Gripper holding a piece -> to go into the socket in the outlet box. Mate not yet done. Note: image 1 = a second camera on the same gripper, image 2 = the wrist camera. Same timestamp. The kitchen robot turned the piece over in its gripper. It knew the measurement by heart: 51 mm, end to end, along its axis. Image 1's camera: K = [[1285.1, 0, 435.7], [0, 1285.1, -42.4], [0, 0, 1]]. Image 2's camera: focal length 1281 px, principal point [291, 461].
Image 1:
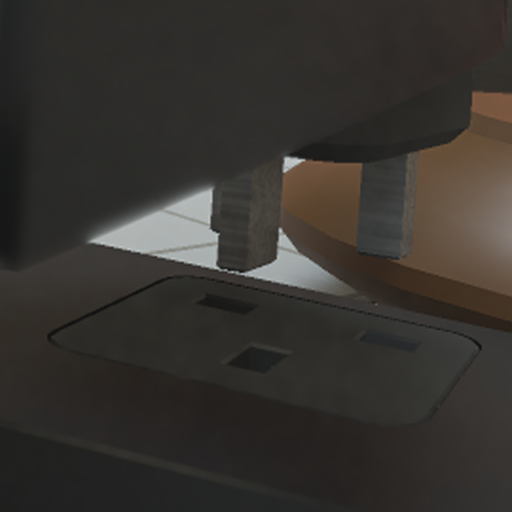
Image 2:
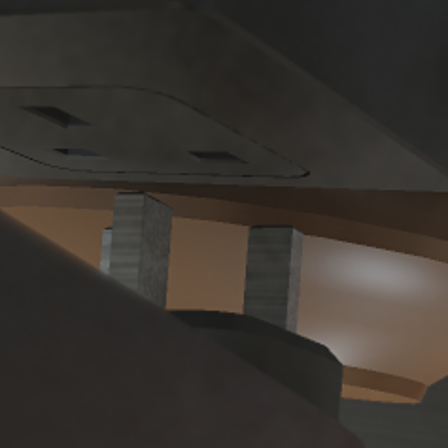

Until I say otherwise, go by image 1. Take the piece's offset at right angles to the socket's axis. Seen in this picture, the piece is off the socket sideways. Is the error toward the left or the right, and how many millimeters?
Toward the left, 2.0 mm

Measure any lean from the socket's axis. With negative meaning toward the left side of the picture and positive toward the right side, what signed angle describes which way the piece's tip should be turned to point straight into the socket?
-4.5°

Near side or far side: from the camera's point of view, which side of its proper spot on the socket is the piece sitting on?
Far side
